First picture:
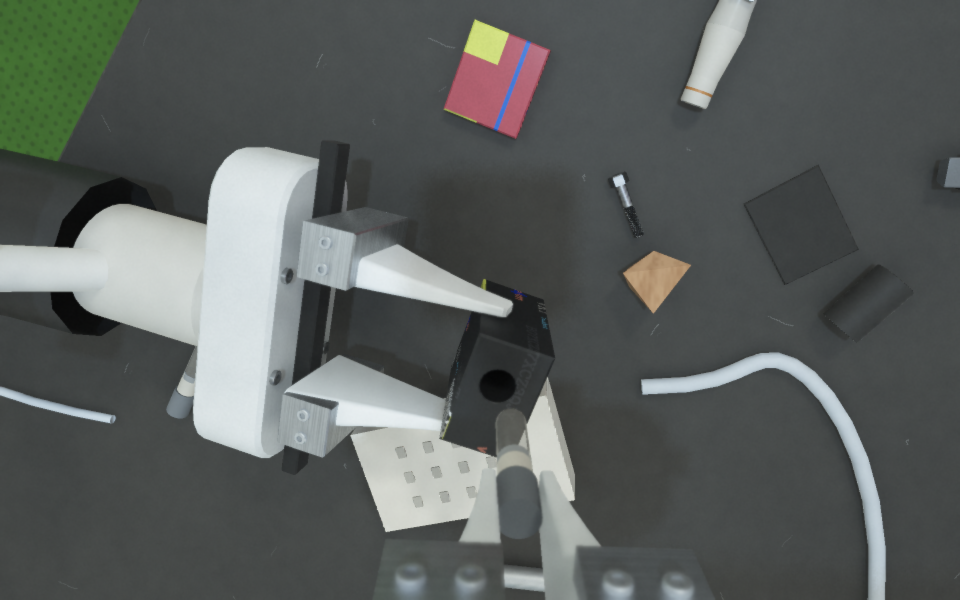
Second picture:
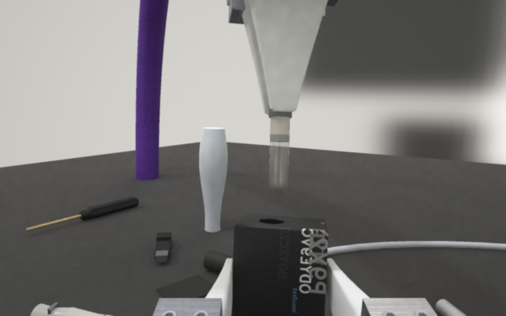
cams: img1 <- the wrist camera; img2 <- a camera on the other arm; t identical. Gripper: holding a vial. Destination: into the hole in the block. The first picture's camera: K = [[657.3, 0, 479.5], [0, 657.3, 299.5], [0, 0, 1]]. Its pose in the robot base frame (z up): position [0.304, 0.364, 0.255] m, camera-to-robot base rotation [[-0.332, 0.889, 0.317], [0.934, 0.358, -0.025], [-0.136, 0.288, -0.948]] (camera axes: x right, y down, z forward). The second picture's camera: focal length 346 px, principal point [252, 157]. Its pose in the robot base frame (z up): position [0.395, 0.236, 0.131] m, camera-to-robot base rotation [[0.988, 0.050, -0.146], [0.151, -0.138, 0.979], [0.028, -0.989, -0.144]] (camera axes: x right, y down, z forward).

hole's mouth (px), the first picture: [497, 386]
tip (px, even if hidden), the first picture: [510, 416]
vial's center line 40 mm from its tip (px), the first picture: [518, 508]
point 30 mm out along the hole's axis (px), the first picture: [497, 442]
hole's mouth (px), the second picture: [271, 221]
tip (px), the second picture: [278, 192]
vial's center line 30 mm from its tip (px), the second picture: [280, 121]
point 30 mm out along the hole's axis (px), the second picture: [274, 147]
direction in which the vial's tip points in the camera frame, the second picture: [-0.03, 1.00, 0.01]
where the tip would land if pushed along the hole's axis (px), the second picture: [277, 219]
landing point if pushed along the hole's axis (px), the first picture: [509, 397]
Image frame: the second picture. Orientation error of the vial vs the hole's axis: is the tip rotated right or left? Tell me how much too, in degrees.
right, 1°
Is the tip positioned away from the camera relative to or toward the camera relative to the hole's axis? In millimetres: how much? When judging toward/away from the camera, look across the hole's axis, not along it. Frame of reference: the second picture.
away, 4.2 mm
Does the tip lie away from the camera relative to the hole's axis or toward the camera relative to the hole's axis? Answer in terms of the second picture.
away
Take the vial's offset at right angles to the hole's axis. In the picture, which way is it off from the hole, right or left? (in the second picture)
right
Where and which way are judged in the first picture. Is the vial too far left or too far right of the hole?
right
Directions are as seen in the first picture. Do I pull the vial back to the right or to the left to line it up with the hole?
left
